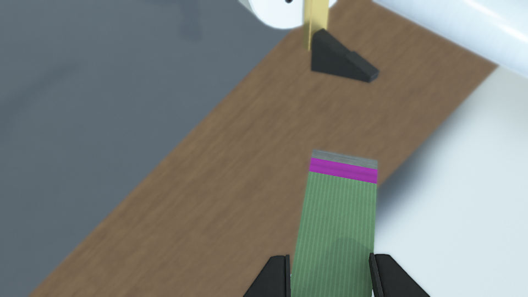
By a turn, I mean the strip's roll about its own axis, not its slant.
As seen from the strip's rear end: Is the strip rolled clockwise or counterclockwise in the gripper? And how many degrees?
6° clockwise
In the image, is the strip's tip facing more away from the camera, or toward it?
Away
